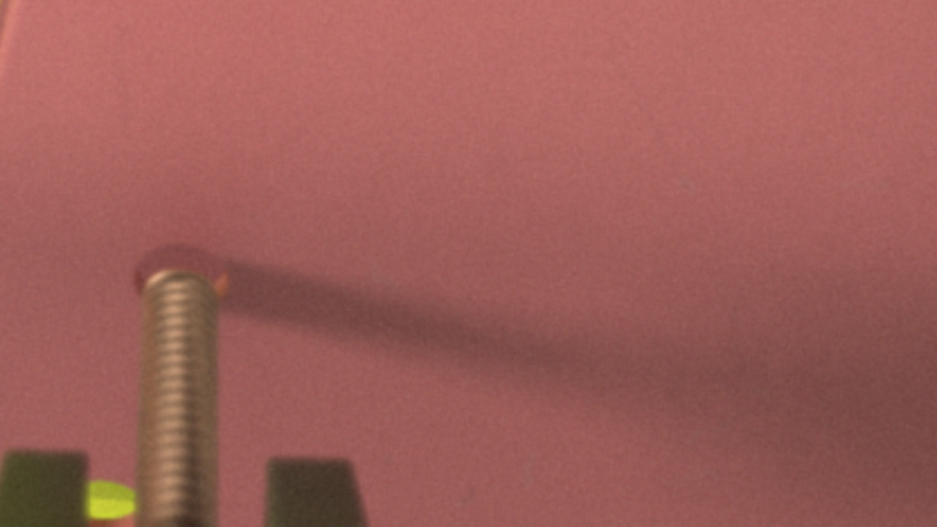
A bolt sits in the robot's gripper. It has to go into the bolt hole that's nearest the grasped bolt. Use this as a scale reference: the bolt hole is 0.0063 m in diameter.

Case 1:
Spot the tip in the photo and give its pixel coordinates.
(180, 292)
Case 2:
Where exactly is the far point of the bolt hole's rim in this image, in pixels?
(180, 314)
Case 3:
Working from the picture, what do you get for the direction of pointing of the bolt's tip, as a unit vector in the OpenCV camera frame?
[0.03, -0.57, 0.82]
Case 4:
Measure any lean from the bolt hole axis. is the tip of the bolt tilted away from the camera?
no
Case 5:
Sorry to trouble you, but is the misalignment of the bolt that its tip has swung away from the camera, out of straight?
No
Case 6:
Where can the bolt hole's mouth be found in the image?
(180, 279)
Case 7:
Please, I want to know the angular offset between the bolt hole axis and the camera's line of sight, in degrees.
43.2
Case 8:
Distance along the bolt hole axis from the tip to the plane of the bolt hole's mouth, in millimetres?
1.5 mm
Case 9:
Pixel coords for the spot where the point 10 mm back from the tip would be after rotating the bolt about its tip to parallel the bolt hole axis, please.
(178, 407)
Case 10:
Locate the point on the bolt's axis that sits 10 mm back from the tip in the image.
(178, 412)
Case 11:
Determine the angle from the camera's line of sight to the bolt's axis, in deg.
46.1
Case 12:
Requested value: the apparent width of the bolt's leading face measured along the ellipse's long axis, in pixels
74
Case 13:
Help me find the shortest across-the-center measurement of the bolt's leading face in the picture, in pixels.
51
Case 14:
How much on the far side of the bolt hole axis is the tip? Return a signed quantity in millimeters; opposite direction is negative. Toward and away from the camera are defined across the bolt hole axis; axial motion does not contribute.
-0.3
